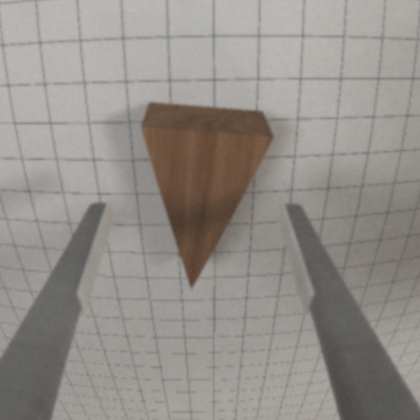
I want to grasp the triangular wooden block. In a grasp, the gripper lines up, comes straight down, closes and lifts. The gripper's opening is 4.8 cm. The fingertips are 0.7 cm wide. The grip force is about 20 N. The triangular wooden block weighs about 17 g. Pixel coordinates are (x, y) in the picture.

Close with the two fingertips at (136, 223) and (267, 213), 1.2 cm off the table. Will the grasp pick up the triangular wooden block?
Yes.
